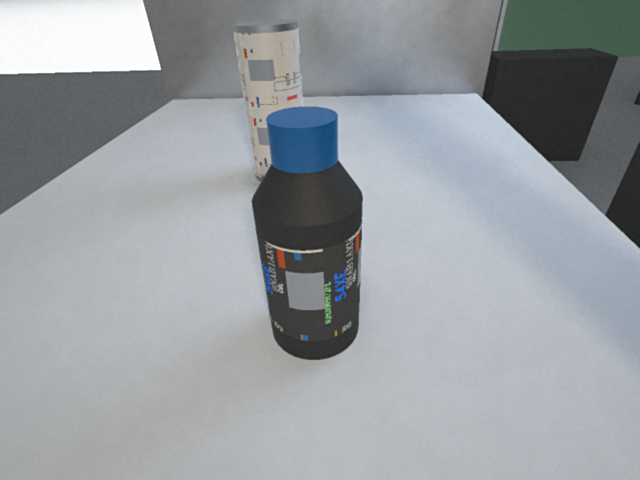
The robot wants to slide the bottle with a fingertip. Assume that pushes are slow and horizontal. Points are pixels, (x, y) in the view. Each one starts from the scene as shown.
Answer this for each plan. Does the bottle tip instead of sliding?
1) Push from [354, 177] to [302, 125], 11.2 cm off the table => Yes
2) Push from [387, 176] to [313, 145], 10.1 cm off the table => Yes
